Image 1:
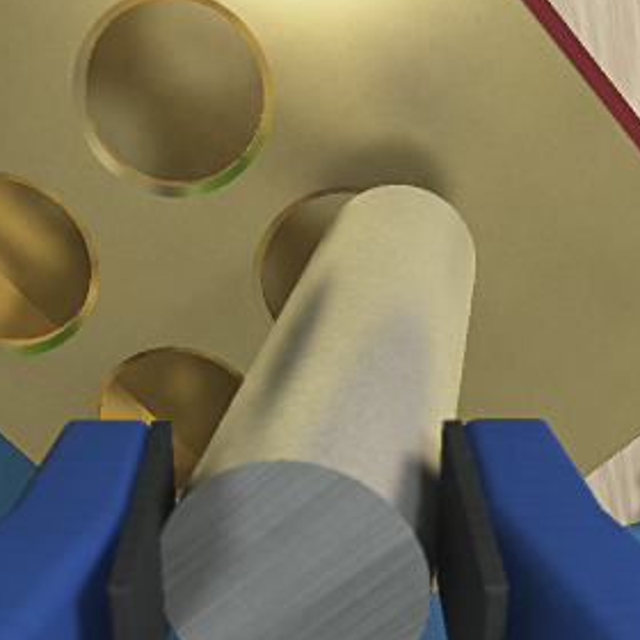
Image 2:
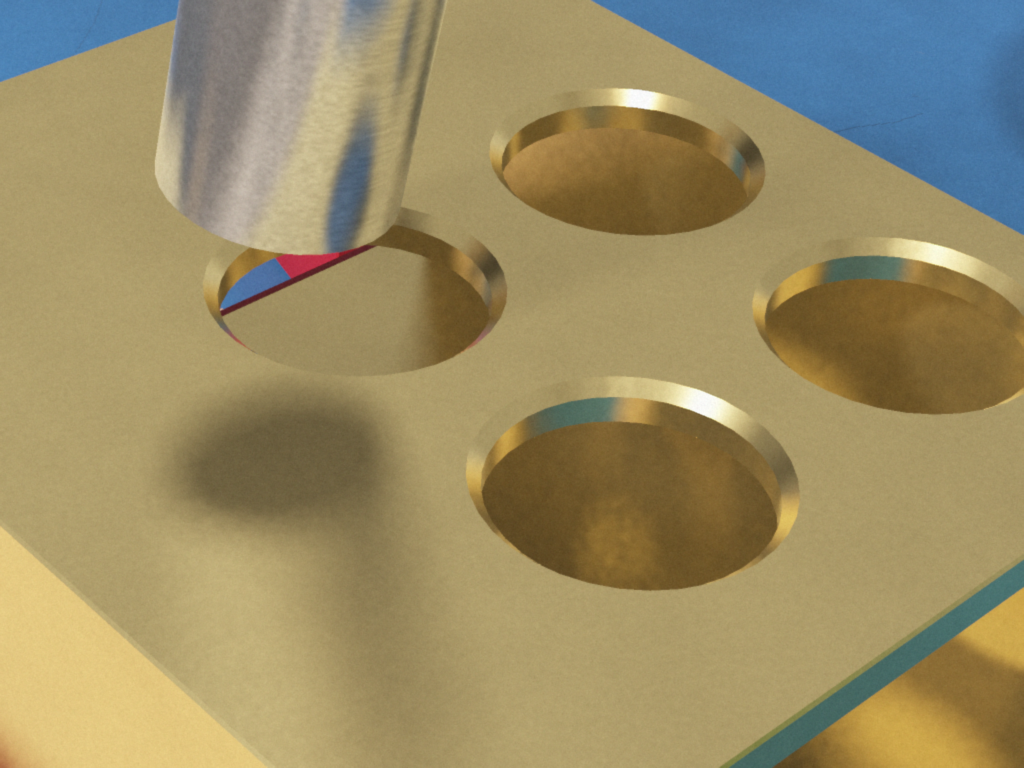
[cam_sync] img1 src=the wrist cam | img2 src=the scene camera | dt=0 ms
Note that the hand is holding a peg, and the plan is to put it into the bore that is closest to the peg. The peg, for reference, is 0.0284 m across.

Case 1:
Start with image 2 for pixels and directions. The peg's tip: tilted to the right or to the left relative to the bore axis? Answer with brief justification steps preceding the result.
Tip at (279, 182)
10 mm back along its center line: (292, 108)
If it were straight, that would be at (278, 106)
The difference has a component of 14.0 px to the right
At about 8.98 px/mm, that's 14.0 / 8.98 = 1.6 mm
Its back end leans asin(1.6 / 10) = 9° that way, so its tip points to the left
Answer: left
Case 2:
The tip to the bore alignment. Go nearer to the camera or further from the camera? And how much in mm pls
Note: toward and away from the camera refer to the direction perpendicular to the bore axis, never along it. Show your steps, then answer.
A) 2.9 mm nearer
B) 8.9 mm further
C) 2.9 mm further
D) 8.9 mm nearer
Image 2: tip at (279, 182), bore at (355, 284)
Image 1: tip at (397, 263), bore at (345, 280)
Let g be the gap along the axis, d the offset away from image 2's camera, and s the offset to the right in image 2
s ≈ -9.2 mm
In image 2 it looks 11.5 mm out along the axis: 0.82 g + 0.57 d + 0.01 s = 11.5
In image 1 it looks -2.1 mm out along the axis: 0.29 g + 0.95 d - 0.05 s = -2.1
Solving: g = 20.3 mm, d = -8.9 mm
Answer: B
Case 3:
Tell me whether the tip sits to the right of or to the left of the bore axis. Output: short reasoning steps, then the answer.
Tip at (279, 182), bore at (355, 284)
Gap along the axis ≈ 20.4 mm
Pushed straight in, it lands at (279, 326)
Its miss has a component of 76.2 px to the left
Scale that way ≈ 8.25 px/mm
Offset = 76.2 / 8.25 = 9.2 mm
Answer: left
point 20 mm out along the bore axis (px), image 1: (348, 312)
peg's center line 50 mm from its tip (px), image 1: (365, 359)
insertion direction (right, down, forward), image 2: [-0.06, 0.79, 0.60]
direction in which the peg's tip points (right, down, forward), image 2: [-0.22, 0.78, 0.59]
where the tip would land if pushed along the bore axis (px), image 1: (390, 233)
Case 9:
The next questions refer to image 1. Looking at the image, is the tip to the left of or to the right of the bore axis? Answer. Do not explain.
right
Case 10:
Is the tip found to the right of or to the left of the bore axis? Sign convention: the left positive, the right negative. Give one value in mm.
-10.2
